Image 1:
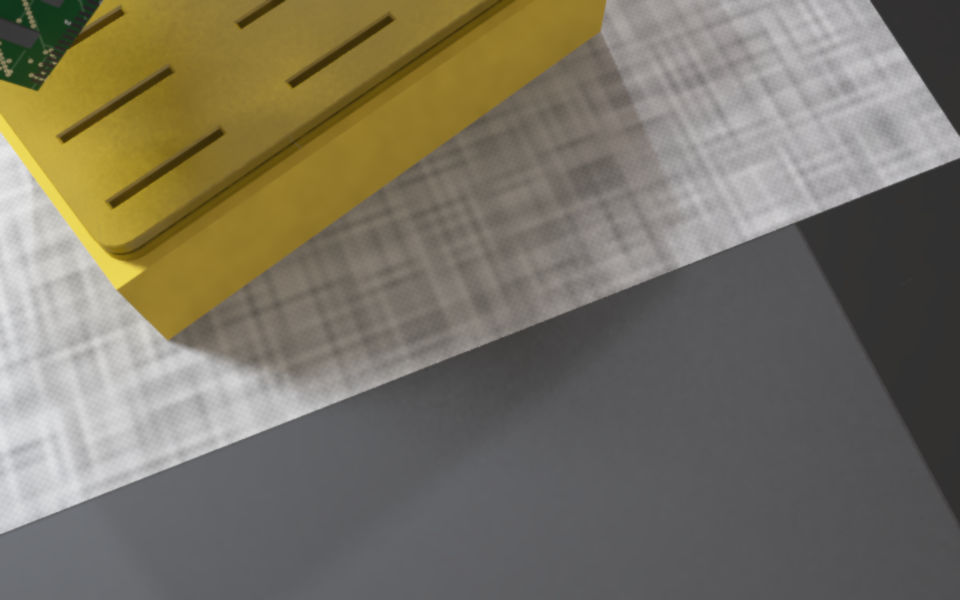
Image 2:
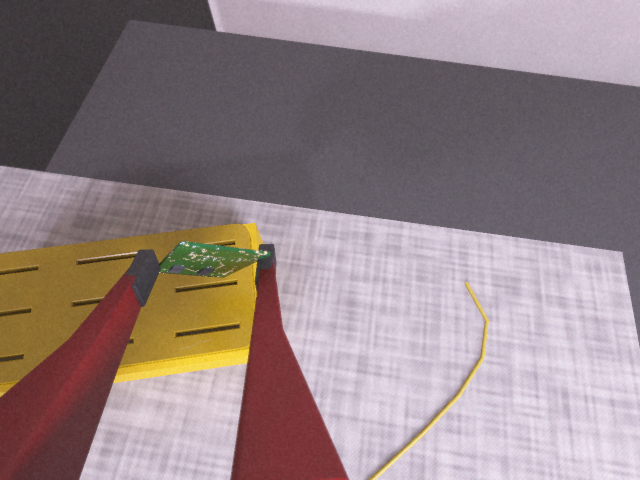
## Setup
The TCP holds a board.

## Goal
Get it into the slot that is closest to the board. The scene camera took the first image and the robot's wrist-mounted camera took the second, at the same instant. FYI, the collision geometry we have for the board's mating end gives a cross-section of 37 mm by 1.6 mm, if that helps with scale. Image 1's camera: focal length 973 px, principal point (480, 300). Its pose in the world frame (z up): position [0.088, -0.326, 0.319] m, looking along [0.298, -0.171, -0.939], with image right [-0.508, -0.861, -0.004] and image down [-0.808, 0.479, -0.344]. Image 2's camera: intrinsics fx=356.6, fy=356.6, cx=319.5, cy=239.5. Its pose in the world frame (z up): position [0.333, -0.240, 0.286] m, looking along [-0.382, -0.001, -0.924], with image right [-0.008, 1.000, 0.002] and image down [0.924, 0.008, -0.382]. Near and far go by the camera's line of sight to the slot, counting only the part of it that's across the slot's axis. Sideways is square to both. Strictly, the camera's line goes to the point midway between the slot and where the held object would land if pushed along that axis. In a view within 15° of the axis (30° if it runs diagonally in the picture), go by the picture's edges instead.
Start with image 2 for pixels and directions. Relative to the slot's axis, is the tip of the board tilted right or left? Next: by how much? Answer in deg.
33° left
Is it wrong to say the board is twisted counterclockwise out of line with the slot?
Yes
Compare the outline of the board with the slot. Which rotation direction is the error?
Clockwise
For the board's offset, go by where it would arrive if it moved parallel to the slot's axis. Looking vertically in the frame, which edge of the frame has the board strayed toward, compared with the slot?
The bottom edge
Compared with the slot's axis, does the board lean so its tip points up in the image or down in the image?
up
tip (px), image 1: (73, 39)
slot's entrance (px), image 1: (116, 103)
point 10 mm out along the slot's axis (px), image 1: (104, 84)
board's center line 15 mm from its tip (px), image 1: (22, 20)
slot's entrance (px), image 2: (206, 285)
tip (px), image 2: (190, 274)
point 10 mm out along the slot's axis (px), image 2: (201, 281)
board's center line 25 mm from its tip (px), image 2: (202, 265)
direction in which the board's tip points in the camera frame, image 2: [-0.54, 0.24, 0.81]
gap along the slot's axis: 3.02 cm
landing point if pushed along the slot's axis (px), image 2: (206, 288)
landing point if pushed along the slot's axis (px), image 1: (114, 99)
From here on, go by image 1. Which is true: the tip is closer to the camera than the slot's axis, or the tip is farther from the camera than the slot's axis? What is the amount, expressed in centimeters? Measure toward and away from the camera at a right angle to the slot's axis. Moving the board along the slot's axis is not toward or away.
0.15 cm farther
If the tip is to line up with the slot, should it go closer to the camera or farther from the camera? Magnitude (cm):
0.15 cm closer
